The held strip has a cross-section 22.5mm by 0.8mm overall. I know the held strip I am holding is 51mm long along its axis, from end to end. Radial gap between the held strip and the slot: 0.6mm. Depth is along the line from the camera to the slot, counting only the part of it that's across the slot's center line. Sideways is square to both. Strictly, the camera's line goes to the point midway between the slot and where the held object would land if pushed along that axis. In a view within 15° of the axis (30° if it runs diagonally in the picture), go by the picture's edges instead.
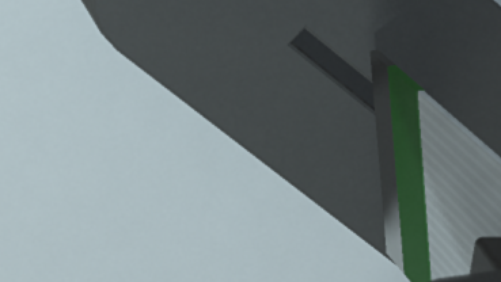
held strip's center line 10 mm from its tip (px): (428, 201)
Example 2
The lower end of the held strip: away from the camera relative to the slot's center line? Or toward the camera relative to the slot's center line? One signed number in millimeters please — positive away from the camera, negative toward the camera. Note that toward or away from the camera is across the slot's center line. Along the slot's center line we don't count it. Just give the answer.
2.6
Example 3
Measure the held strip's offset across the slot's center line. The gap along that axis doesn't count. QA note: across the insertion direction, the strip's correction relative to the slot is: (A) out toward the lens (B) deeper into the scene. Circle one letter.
A
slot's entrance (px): (381, 104)
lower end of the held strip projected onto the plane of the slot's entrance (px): (370, 141)
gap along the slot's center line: 2.7 mm
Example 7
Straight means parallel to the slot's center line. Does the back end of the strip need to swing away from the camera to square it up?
Yes
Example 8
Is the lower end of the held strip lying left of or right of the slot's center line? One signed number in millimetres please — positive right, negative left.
-3.3
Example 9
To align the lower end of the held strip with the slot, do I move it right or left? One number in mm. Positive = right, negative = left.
3.3
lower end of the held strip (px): (382, 154)
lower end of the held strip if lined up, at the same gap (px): (393, 115)
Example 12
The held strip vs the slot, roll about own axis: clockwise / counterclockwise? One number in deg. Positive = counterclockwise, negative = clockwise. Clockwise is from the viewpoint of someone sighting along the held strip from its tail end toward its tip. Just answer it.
-40.0
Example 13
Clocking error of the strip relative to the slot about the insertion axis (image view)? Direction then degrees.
CW 40.0 deg
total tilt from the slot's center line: 2.2°
